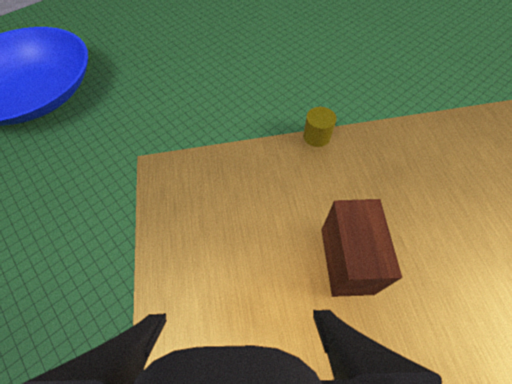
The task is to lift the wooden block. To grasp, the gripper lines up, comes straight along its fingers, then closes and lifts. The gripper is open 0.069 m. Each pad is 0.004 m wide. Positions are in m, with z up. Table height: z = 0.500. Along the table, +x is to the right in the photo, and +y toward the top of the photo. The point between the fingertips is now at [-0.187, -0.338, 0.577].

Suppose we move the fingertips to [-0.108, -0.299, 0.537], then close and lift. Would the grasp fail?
No

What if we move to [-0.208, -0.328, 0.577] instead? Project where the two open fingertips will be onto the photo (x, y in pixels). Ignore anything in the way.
[126, 295] and [267, 291]

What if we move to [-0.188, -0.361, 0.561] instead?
[166, 372] and [310, 368]

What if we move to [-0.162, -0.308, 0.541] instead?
[229, 273] and [339, 270]
